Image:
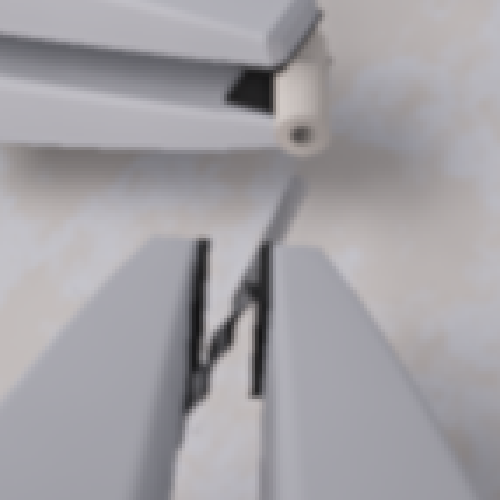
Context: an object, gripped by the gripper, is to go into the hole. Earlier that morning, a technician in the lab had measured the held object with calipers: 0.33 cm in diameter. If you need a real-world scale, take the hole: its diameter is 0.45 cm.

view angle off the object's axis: 48 degrees
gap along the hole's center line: 8.4 mm

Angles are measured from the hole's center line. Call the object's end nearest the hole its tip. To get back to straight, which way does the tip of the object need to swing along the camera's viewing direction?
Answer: Toward the camera

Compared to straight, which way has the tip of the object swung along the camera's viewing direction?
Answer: Away from the camera
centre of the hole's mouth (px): [302, 135]

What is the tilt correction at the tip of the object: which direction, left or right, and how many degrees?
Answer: Left, 19°

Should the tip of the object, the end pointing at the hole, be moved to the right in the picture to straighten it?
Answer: No
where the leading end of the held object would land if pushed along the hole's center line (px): [301, 144]
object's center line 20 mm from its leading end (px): [254, 277]
